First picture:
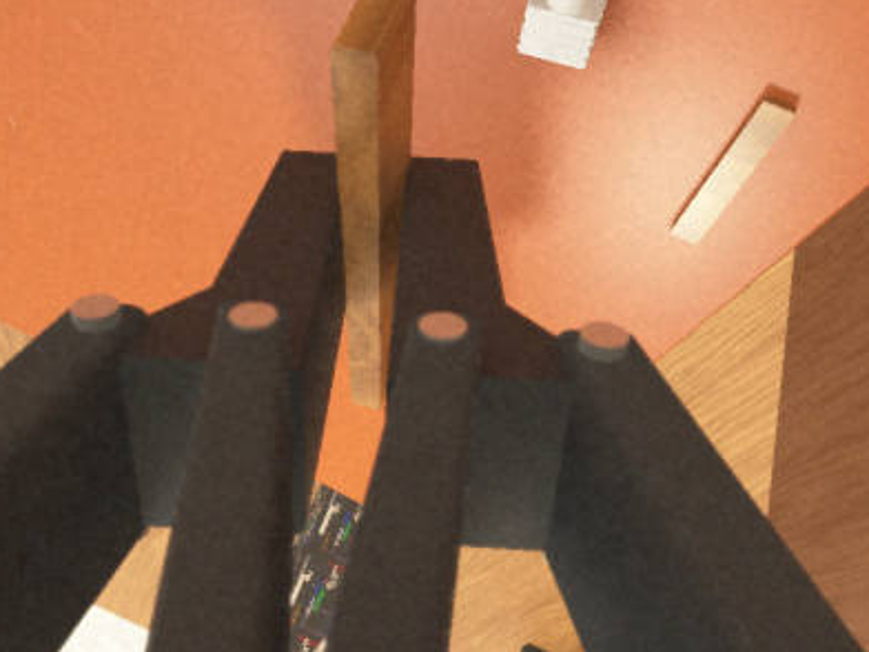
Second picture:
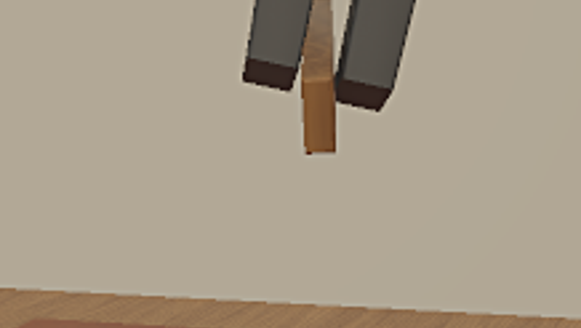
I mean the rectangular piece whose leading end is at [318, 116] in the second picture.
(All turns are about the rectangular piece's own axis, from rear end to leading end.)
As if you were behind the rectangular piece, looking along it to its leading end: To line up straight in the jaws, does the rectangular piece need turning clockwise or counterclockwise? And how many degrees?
Counterclockwise, 15 degrees

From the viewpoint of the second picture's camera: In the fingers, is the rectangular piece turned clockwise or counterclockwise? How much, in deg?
Counterclockwise, 15 degrees

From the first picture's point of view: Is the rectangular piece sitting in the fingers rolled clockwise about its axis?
Yes

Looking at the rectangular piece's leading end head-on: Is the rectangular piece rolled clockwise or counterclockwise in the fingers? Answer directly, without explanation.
Counterclockwise
